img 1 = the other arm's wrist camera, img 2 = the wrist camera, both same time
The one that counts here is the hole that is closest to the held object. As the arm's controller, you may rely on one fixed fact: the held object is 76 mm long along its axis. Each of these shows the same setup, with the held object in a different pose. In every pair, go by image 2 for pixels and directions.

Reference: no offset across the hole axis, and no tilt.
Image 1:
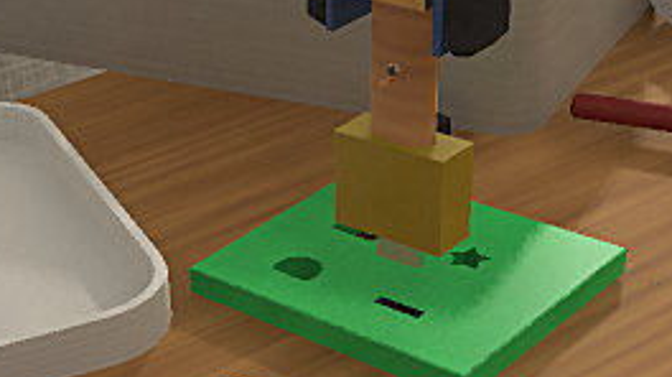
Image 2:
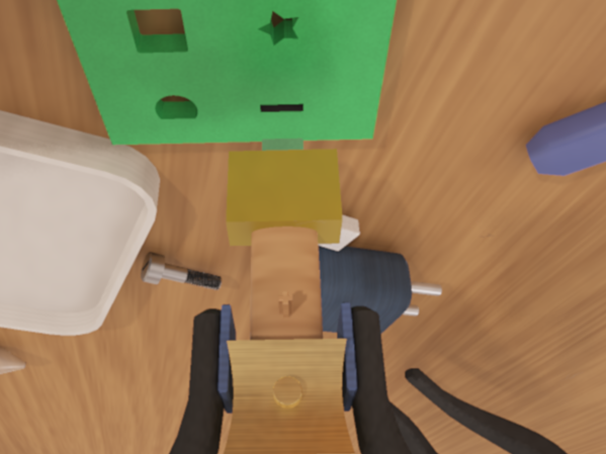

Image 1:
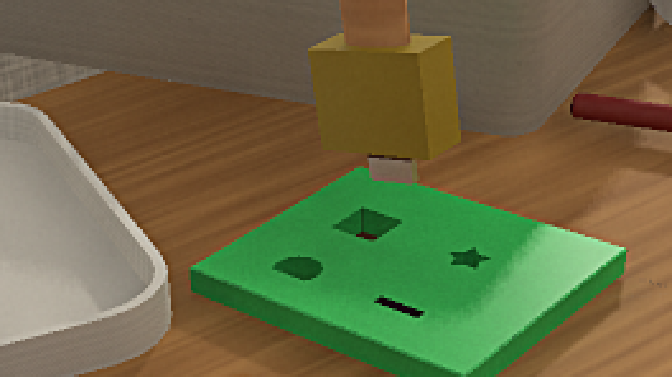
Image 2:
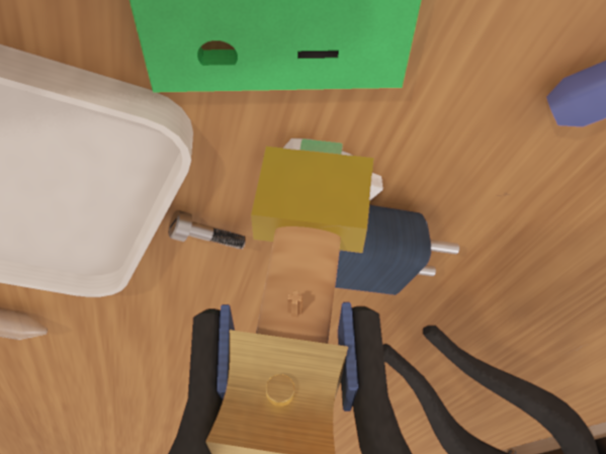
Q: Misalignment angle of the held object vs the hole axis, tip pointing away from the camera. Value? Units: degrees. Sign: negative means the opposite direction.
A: +1

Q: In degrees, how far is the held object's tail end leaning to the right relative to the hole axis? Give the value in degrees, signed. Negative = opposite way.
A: -10

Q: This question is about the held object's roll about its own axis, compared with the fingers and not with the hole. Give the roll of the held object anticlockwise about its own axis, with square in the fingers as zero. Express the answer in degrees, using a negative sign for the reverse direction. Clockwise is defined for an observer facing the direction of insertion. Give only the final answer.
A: 0

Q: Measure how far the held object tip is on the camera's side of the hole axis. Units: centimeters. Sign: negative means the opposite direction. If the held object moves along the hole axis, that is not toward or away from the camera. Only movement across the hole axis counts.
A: -0.20

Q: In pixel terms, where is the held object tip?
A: x=322, y=143

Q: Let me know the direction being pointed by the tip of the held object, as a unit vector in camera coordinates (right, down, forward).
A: [0.16, -0.84, 0.53]

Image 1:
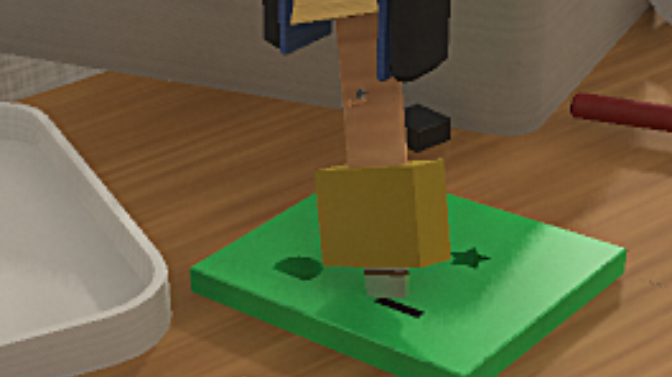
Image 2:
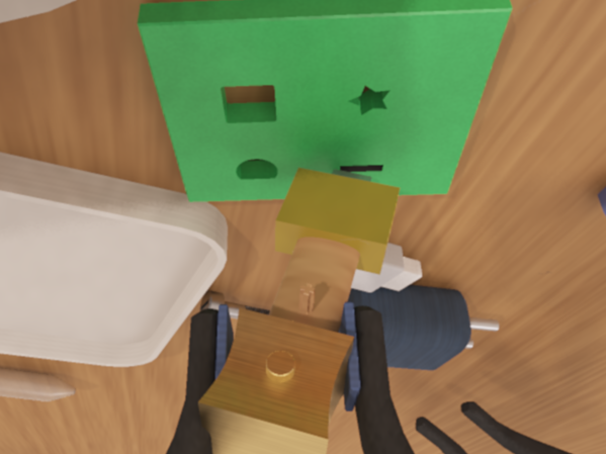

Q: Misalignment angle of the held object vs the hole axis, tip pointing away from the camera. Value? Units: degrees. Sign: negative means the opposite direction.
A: +16

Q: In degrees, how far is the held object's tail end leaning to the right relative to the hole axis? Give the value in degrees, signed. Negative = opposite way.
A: -15

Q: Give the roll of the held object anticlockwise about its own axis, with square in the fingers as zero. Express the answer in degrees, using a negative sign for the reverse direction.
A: -2

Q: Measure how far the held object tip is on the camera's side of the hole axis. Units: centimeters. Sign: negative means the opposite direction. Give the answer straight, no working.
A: -0.01

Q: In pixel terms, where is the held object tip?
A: x=352, y=175

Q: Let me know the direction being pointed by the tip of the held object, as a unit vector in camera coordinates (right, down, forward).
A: [0.29, -0.68, 0.67]

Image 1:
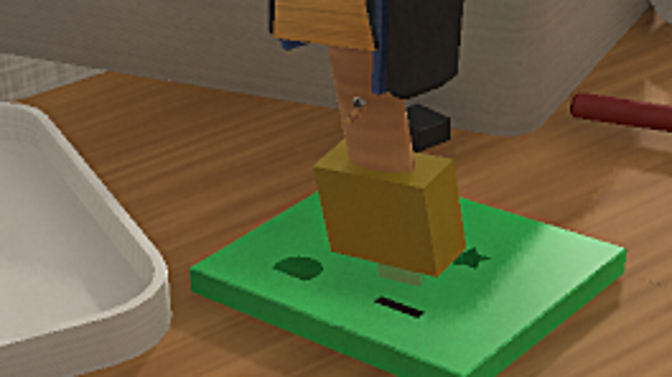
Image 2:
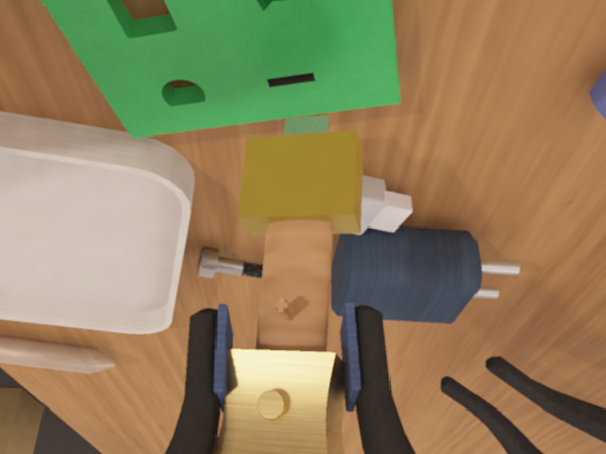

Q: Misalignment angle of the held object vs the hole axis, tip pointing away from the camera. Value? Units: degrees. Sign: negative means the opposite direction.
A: -10

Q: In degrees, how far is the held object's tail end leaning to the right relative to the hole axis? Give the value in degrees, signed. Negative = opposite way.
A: -3

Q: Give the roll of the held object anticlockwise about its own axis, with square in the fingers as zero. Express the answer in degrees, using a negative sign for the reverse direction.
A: +14

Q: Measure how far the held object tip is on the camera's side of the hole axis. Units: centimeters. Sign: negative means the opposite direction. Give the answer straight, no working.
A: -0.30

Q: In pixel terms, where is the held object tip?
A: x=307, y=119

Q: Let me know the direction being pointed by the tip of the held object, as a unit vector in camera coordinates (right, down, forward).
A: [0.08, -0.93, 0.36]

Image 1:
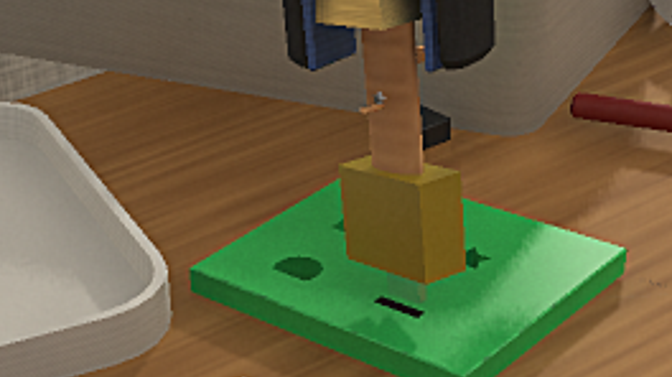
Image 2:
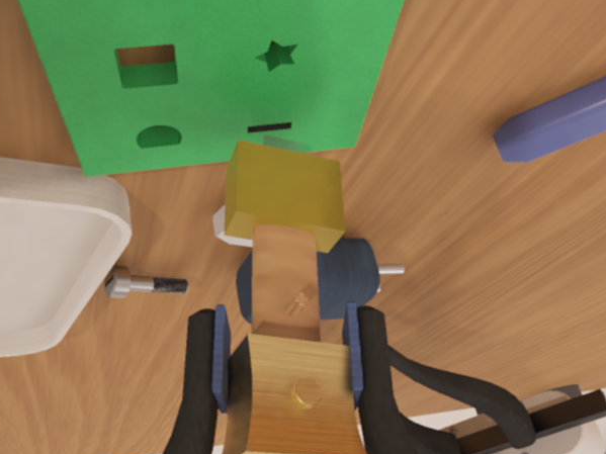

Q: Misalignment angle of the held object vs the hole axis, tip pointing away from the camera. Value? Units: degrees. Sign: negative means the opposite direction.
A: +7

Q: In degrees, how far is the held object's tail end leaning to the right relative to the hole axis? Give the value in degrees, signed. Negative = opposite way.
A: -9

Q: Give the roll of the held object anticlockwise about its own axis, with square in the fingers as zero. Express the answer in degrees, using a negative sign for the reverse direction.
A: -20

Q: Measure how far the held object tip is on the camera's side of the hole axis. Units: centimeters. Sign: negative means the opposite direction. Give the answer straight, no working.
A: -0.14

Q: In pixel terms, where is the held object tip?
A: x=282, y=140

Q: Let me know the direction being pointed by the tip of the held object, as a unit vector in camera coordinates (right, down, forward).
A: [-0.01, -0.85, 0.53]
